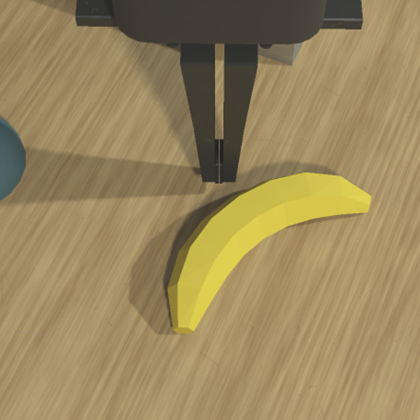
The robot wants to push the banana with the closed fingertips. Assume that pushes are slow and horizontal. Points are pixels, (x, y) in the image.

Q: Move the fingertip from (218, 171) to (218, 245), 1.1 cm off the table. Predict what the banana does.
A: It slides, and turns counterclockwise by about 25° (seen from above).
